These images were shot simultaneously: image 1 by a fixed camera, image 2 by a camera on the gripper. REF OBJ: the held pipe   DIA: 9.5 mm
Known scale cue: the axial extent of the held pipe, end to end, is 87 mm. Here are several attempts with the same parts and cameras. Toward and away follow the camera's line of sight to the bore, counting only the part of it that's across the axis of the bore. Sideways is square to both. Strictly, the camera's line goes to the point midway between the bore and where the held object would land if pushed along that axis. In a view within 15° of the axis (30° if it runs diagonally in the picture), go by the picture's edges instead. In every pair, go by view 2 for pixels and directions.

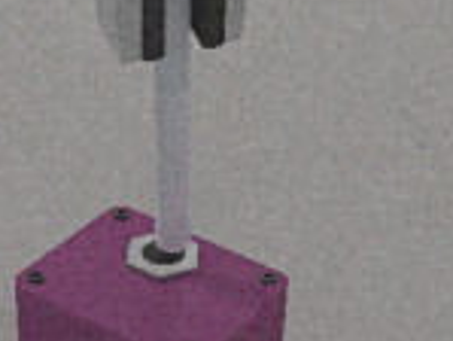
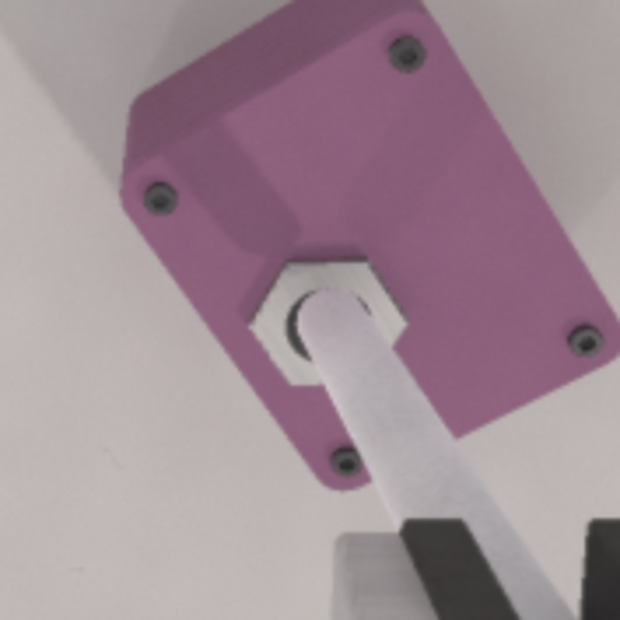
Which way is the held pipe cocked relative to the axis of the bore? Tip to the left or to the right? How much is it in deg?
Left, 7 deg
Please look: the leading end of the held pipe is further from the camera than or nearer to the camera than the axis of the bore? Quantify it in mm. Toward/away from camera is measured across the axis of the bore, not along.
Nearer, 5.0 mm
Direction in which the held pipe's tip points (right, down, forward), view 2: [-0.03, -0.19, 0.98]

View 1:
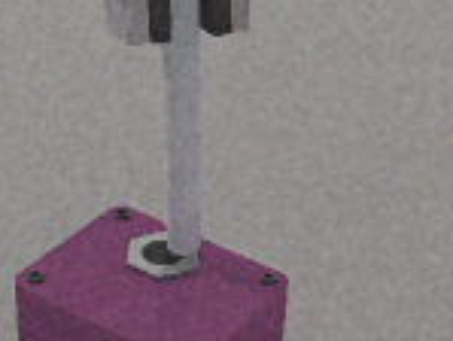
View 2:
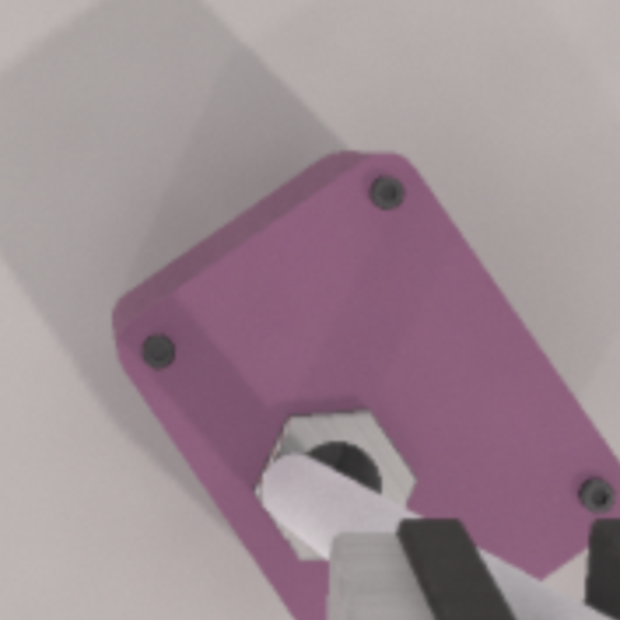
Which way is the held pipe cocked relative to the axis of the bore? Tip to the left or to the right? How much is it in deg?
Left, 5 deg
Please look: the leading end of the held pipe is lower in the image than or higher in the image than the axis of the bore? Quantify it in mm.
Higher, 0.1 mm
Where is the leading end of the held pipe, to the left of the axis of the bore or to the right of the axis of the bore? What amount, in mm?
Left, 6.0 mm
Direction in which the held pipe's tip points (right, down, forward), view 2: [-0.09, 0.14, 0.99]

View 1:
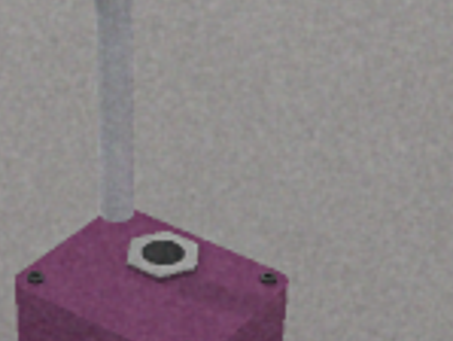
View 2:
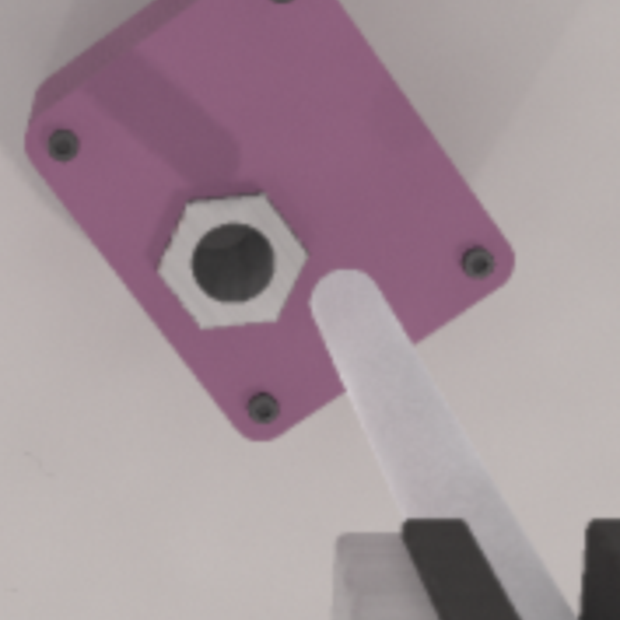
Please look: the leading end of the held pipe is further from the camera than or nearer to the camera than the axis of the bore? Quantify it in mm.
Further, 6.1 mm
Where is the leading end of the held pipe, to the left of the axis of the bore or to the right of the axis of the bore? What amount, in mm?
Right, 12.0 mm
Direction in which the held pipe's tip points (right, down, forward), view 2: [0.00, -0.23, 0.97]
